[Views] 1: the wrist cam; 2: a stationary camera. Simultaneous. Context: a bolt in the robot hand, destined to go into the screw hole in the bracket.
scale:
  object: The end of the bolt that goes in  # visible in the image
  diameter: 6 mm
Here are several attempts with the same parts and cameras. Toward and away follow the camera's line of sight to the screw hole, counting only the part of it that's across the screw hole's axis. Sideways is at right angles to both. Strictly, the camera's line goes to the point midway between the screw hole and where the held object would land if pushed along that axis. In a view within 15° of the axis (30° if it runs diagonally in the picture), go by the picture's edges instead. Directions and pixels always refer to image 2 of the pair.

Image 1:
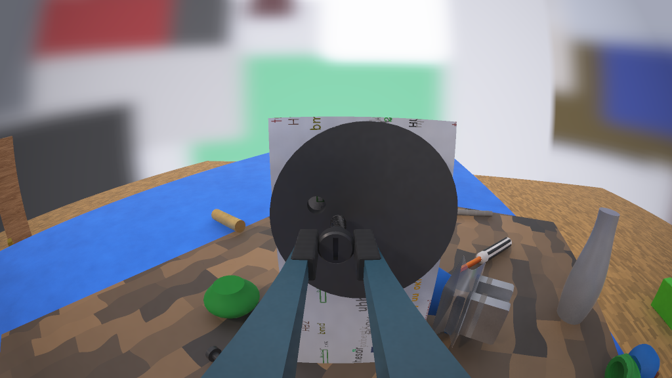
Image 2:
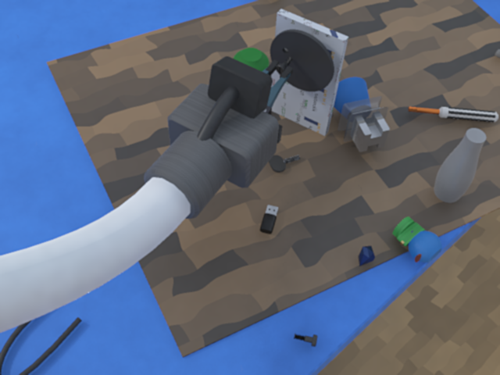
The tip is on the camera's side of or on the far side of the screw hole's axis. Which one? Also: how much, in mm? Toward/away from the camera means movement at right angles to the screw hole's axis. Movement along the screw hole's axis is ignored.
1.5 mm to the far side
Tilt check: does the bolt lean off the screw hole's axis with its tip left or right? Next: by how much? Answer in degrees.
2 degrees right
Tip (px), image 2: (290, 59)
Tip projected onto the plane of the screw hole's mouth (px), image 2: (291, 57)
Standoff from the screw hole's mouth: 2.5 mm

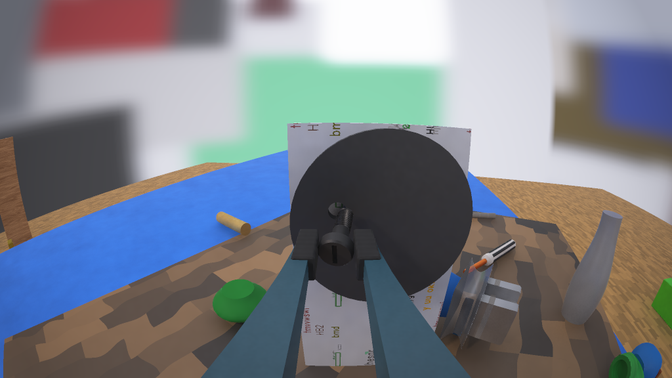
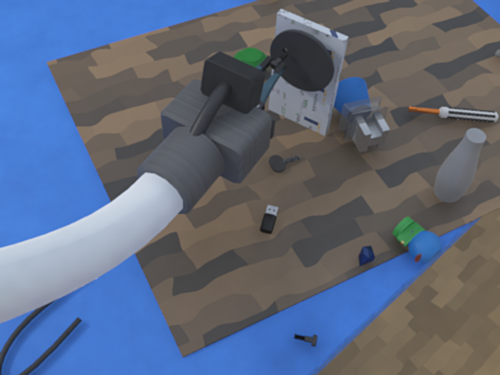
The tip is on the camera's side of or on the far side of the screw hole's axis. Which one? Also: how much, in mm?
1.6 mm to the camera's side
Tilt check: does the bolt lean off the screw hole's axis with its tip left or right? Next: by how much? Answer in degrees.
3 degrees right
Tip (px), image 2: (286, 53)
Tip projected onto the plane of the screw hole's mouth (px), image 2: (288, 51)
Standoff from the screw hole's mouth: 3.5 mm

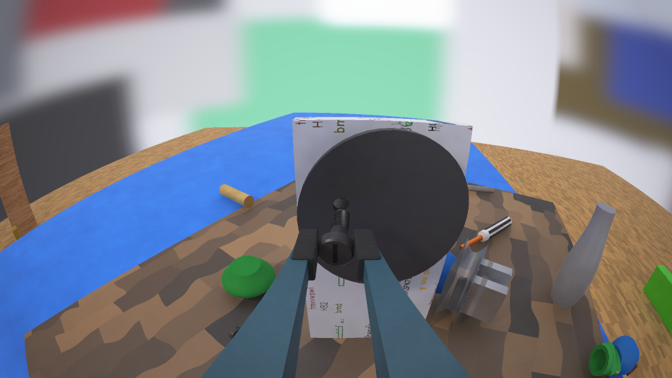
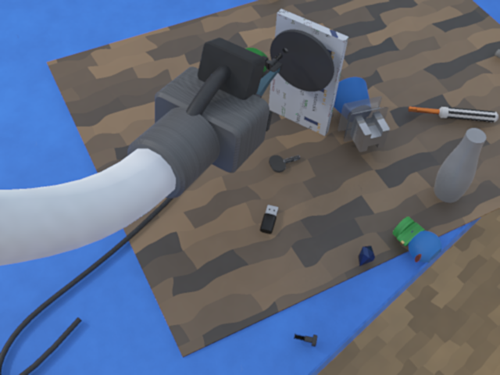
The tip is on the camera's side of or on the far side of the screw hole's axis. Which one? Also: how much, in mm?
1.2 mm to the camera's side
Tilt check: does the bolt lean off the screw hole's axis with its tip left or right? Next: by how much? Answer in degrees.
4 degrees right
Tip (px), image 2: (280, 55)
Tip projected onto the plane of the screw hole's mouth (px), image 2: (285, 49)
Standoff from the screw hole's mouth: 10.1 mm

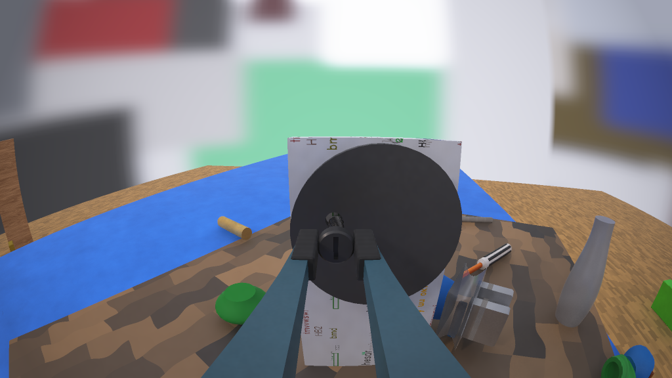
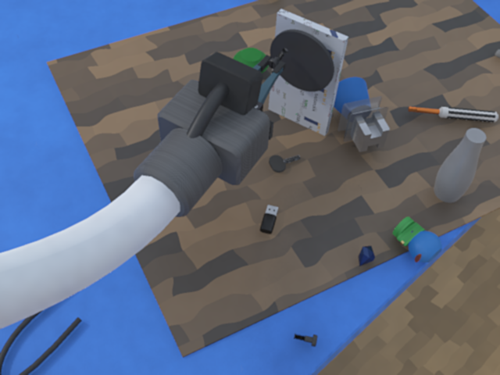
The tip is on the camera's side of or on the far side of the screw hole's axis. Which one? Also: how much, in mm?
2.6 mm to the camera's side
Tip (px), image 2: (282, 53)
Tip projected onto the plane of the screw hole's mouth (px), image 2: (286, 49)
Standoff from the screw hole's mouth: 8.6 mm
